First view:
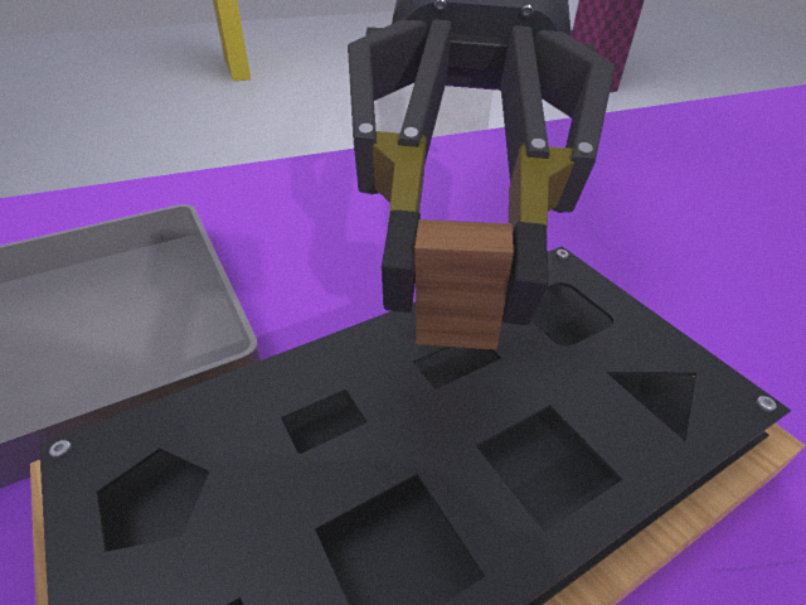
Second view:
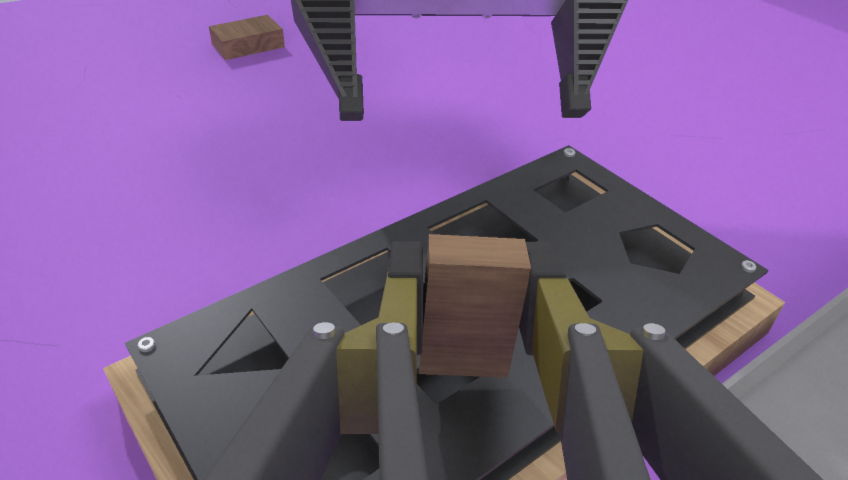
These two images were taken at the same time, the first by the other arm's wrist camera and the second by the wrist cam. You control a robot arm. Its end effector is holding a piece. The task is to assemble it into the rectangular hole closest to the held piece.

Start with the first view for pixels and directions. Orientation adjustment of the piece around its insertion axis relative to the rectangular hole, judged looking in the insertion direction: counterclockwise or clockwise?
counterclockwise

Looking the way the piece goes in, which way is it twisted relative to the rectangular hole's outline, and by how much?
Clockwise, 37°

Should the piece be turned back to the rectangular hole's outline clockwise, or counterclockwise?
counterclockwise

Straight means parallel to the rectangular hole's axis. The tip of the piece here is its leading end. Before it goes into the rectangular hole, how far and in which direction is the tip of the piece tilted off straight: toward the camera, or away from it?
5° away from the camera

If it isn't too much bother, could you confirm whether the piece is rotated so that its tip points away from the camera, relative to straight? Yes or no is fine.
Yes

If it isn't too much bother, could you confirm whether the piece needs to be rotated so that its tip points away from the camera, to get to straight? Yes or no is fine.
No

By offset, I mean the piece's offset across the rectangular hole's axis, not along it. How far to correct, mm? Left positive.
-1 mm

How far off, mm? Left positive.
1 mm

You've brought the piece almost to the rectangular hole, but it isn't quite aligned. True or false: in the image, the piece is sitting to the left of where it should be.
True

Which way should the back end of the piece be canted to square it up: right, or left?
It should be canted right.

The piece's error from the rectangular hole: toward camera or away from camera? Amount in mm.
Away from camera, 4 mm.
